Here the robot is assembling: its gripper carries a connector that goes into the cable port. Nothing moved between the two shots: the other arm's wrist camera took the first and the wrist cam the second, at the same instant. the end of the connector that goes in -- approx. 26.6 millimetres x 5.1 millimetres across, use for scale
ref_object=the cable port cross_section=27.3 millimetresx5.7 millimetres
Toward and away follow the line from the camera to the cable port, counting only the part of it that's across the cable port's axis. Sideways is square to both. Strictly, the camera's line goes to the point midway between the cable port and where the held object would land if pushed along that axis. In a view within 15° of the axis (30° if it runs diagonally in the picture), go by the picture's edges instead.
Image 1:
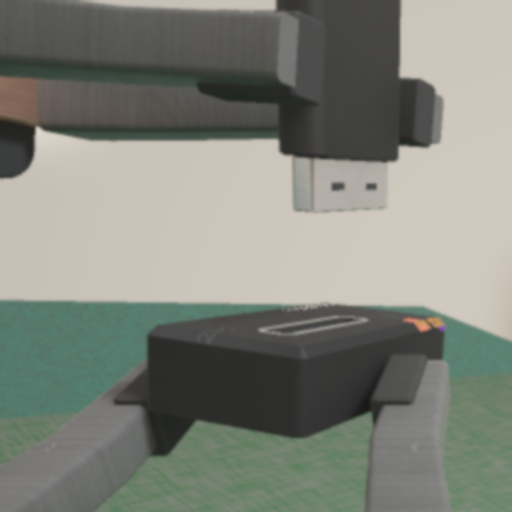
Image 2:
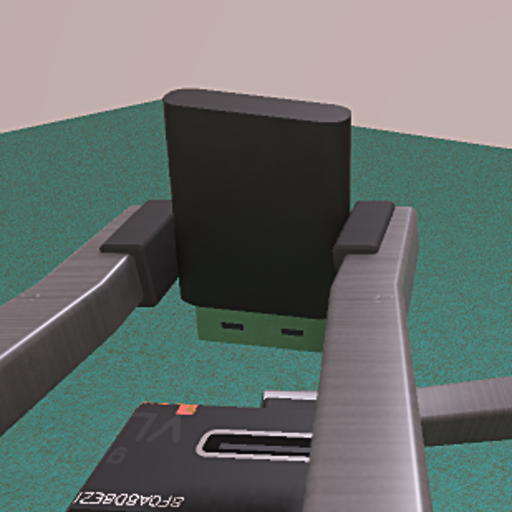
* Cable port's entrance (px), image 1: (317, 324)
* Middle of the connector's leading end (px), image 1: (343, 209)
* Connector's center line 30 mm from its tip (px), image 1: (343, 45)
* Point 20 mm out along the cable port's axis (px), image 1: (320, 224)
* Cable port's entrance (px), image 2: (270, 445)
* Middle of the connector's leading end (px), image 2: (267, 340)
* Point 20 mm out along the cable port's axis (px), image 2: (260, 369)
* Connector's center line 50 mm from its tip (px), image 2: (258, 110)
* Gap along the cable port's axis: 23.4 mm
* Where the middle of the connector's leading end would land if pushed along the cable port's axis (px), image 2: (277, 428)
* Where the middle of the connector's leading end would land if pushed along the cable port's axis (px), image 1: (339, 328)
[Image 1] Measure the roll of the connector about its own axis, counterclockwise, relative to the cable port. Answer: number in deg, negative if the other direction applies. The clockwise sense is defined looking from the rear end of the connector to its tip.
0.0
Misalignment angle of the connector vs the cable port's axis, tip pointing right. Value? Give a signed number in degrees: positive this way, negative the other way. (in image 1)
2.1
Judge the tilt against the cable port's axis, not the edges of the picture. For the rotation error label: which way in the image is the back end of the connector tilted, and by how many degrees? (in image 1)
Left, 2.1°
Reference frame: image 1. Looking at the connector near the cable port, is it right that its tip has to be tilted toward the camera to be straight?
Yes
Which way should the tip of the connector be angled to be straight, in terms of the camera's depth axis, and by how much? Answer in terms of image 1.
Toward the camera, 3.3°
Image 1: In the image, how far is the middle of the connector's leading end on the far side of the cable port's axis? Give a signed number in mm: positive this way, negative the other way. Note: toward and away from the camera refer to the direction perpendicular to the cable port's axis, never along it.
-2.8
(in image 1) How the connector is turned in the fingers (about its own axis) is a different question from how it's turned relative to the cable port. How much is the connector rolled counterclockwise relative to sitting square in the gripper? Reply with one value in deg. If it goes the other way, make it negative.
0.0
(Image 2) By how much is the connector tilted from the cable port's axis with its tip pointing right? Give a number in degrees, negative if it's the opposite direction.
-3.6
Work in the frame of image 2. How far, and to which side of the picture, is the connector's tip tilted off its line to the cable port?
3.6° to the left
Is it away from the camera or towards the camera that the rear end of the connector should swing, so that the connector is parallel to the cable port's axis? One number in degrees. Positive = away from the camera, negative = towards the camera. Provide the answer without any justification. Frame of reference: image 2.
1.4
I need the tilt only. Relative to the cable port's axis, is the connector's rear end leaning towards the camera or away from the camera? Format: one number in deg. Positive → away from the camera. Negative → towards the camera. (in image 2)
-1.4
